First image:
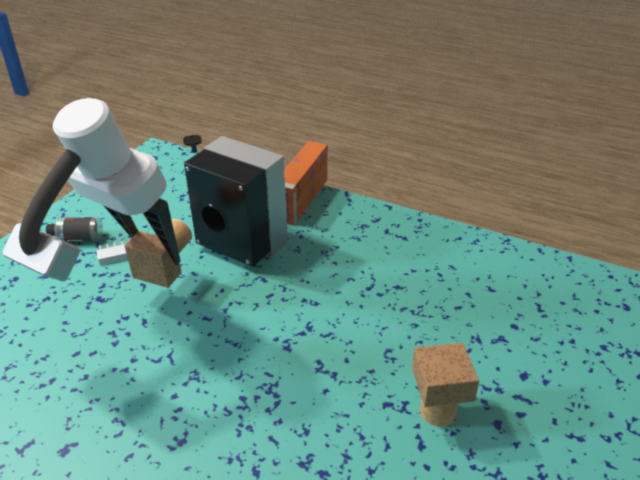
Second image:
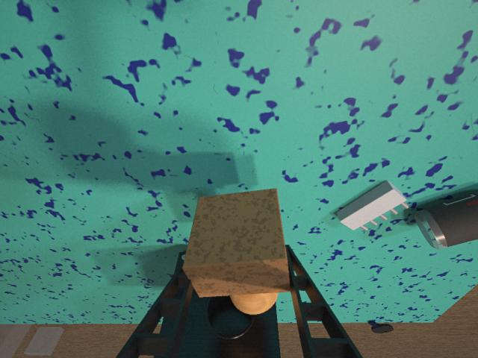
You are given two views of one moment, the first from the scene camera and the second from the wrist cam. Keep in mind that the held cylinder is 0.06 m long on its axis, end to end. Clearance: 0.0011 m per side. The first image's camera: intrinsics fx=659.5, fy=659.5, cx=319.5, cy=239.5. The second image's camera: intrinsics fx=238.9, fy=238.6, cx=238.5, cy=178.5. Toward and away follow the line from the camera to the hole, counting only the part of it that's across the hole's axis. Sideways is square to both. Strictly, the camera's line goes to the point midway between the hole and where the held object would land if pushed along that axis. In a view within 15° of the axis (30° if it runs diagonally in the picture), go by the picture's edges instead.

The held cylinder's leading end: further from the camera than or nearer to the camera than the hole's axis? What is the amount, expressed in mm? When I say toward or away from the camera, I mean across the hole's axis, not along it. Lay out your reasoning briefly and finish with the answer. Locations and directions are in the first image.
The first image: tip at (179, 231), hole at (213, 219)
The second image: tip at (253, 288), hole at (229, 309)
Let g be the gap along the axis, d the offset away from the first image's camera, and s the offset downward in the first image
s ≈ -11.5 mm
In the first image it looks 34.0 mm out along the axis: 0.8 g + 0.59 d + 0.01 s = 34.0
In the second image it looks 15.2 mm across the axis (right is positive): 0.79 d - 0.62 s = 15.2
Solving: g = 35.1 mm, d = 10.2 mm
Answer: 10.2 mm further
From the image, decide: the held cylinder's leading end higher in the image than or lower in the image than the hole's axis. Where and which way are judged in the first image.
higher
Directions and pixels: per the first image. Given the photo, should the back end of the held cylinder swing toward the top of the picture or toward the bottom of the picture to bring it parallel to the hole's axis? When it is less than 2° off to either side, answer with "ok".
up
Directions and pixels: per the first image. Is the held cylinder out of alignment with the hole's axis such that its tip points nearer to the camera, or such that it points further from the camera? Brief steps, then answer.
Tip at (179, 231)
50 mm back along its center line: (152, 261)
If it were straight, that would be at (144, 257)
The difference has a component of 2.8 px nearer to the camera
At about 0.54 px/mm, that's 2.8 / 0.54 = 5.2 mm
Its back end leans asin(5.2 / 50) = 6° that way, so its tip points further from the camera
Answer: further
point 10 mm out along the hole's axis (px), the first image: (207, 224)
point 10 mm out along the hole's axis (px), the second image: (229, 303)
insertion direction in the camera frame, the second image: [0.00, 0.76, 0.65]
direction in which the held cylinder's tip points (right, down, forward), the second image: [0.18, 0.77, 0.61]
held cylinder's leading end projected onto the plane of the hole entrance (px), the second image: (251, 311)
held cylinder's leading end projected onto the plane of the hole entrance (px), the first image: (201, 214)
